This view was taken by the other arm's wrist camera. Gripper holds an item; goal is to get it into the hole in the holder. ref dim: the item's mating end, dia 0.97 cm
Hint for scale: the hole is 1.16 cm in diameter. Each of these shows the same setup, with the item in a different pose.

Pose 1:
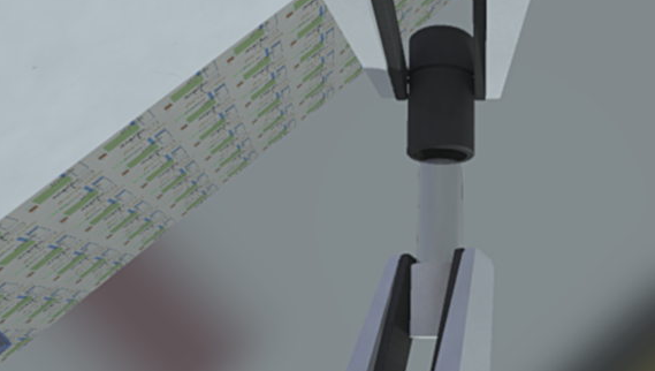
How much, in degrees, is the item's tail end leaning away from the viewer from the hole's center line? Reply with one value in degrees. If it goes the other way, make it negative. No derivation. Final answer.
0
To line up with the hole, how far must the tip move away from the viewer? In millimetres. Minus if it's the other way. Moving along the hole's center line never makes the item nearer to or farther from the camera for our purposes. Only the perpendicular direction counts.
0.0
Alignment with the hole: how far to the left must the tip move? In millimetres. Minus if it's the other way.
0.0
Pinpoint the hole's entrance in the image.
(440, 155)

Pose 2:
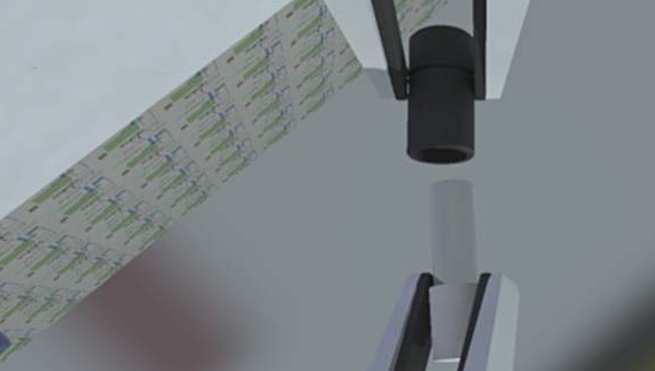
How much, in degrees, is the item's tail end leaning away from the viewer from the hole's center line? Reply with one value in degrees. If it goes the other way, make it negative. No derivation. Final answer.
-3
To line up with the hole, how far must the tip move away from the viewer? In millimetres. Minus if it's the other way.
-0.1
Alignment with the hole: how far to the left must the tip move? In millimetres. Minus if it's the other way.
2.3
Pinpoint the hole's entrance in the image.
(440, 155)

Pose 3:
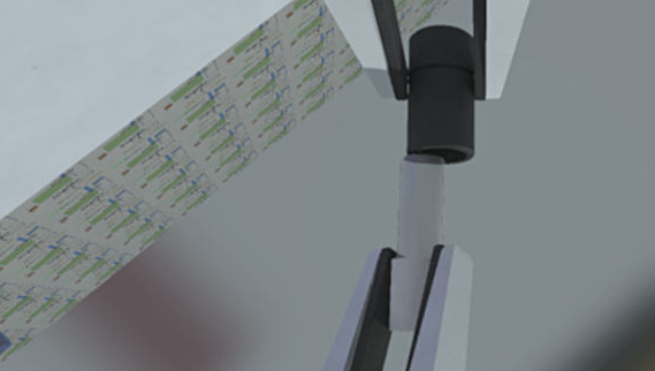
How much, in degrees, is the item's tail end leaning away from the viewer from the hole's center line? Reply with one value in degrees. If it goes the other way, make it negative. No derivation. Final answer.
3
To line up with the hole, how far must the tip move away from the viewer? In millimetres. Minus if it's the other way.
-0.7
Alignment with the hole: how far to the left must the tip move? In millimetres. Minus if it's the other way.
-3.8
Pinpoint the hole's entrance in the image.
(440, 155)
